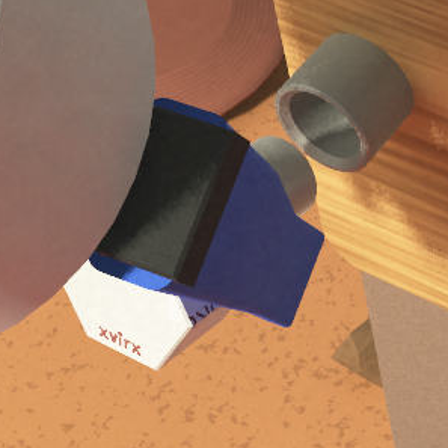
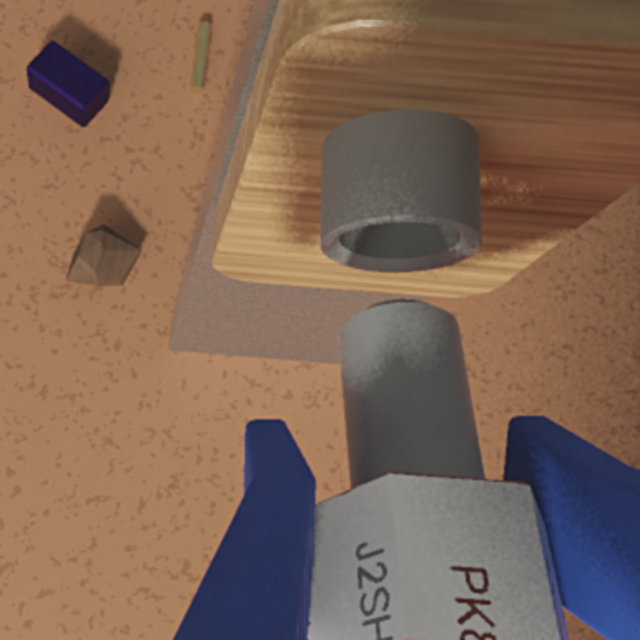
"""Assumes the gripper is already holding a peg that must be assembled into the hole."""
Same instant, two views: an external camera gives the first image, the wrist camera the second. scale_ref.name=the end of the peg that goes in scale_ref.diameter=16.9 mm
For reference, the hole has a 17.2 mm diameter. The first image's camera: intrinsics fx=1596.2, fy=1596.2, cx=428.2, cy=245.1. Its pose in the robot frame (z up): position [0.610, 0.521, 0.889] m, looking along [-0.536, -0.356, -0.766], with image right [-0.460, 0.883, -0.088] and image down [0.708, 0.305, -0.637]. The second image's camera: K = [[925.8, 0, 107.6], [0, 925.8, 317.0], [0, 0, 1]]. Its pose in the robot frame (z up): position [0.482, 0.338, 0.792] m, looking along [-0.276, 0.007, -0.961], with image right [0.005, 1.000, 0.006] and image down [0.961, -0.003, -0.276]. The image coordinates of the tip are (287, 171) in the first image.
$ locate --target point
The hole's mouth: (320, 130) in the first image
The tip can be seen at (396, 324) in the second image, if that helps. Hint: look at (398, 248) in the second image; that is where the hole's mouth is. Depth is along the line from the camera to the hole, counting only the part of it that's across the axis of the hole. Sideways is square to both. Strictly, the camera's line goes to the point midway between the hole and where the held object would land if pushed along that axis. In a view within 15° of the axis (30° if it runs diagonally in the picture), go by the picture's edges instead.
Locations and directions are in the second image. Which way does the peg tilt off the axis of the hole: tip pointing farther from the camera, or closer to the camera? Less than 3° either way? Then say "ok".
Farther

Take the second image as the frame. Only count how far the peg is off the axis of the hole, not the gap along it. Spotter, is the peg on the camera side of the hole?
No

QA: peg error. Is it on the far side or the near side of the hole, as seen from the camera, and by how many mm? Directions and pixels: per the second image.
Far side, 1.0 mm

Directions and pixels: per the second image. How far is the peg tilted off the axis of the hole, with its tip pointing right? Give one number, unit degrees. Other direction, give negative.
-6
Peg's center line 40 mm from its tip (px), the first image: (153, 267)
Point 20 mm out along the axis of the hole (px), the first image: (260, 197)
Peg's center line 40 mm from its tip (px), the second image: (430, 598)
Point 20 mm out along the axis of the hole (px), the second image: (399, 380)
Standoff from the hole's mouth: 11.4 mm
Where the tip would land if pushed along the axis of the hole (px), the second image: (396, 250)
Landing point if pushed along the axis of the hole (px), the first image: (320, 133)

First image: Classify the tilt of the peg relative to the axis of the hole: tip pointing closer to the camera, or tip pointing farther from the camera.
Farther

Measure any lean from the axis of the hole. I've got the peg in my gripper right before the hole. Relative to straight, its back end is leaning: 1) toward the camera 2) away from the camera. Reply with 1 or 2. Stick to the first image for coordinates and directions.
1
